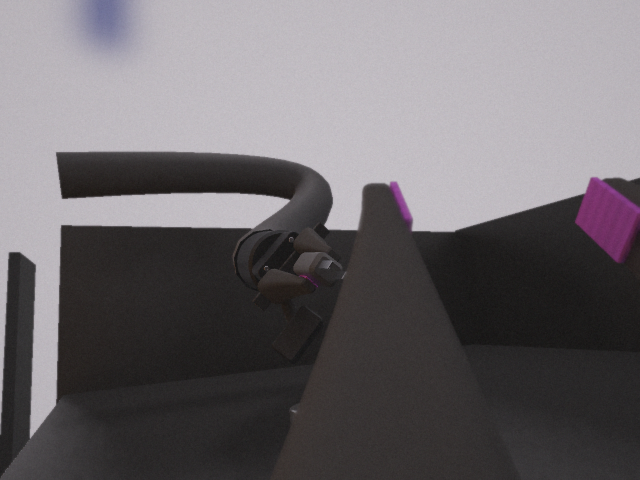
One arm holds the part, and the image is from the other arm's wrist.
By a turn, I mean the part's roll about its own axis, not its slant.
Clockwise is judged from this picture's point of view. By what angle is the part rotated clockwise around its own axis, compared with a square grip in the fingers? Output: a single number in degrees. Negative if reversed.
-5.7
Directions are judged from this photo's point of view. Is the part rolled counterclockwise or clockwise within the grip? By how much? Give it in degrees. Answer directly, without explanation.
5.7° counterclockwise
